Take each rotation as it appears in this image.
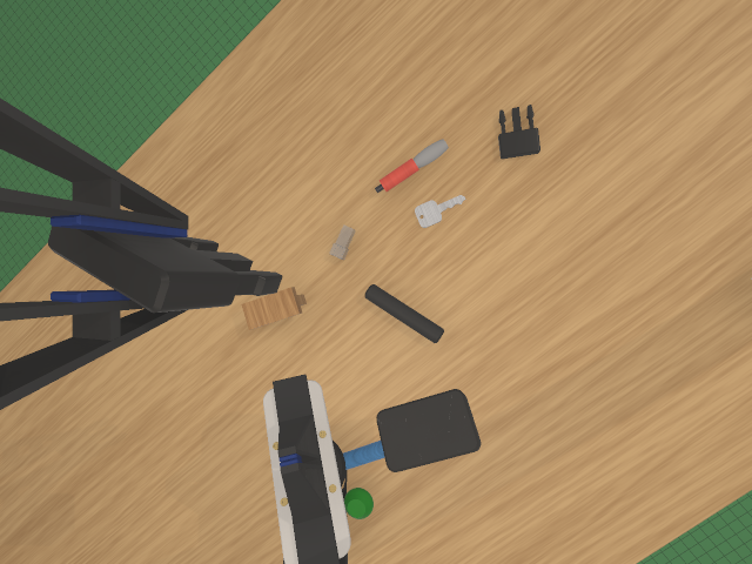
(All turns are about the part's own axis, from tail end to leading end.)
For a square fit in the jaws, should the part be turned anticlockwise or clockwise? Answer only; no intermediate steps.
Anticlockwise
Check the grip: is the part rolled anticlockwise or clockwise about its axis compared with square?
Clockwise
